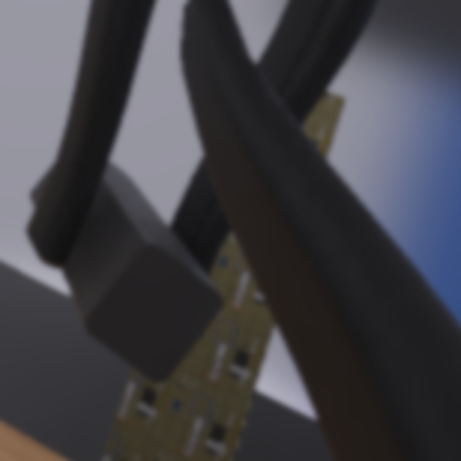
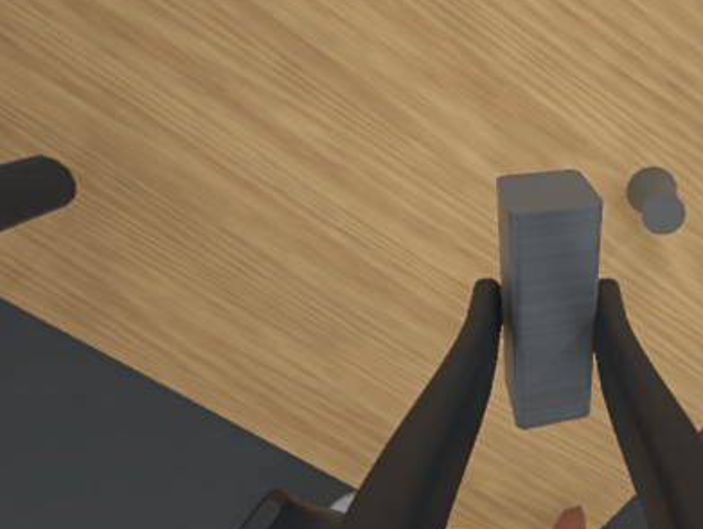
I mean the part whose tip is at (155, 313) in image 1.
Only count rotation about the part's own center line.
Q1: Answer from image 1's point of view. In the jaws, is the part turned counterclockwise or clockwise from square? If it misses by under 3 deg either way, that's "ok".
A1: clockwise
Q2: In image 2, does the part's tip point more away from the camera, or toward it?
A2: away
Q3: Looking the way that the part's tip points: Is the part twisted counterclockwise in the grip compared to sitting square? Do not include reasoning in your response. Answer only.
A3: yes
